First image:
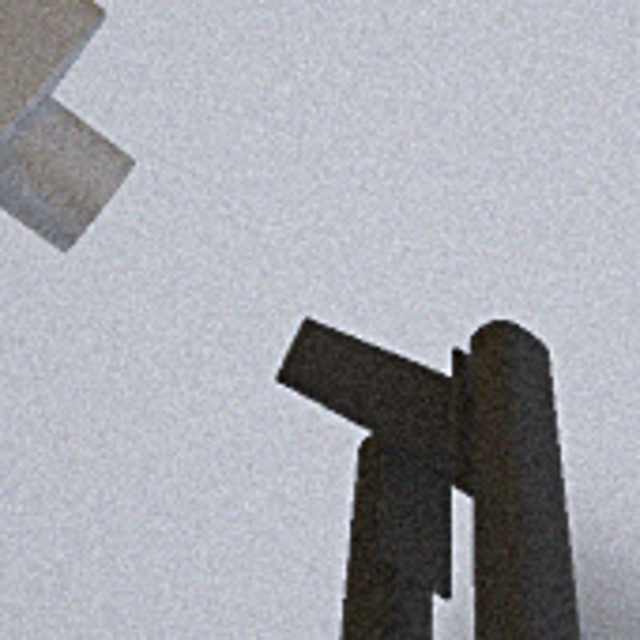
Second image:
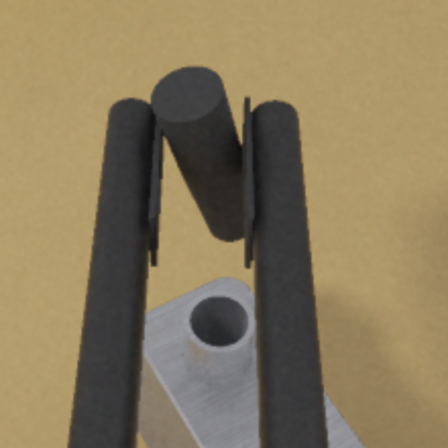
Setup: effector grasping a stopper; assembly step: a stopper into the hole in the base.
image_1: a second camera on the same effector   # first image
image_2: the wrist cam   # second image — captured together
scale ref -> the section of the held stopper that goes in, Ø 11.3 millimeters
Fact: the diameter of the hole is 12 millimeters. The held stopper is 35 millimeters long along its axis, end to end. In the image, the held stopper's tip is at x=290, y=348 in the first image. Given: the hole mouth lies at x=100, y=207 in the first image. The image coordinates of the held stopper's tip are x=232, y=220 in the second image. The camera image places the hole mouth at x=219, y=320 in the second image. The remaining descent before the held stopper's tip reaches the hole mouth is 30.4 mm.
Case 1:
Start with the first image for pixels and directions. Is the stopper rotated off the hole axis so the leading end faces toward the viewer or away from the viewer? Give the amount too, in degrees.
away, 10.1°

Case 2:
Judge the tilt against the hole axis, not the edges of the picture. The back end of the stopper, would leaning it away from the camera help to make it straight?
Yes

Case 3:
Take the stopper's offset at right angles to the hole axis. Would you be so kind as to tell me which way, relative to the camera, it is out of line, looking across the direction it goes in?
Away from the camera

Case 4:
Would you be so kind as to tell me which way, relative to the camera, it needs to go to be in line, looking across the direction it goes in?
Toward the camera

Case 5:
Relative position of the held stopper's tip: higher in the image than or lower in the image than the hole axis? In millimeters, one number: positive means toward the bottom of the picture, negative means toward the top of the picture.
0.2
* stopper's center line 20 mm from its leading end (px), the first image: x=426, y=412
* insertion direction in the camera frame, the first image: [-0.75, -0.60, -0.28]
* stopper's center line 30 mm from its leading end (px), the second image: x=194, y=115
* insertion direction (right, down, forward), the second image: [-0.03, 0.72, 0.70]
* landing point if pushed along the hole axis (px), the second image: x=225, y=313
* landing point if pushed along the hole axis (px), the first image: x=98, y=208
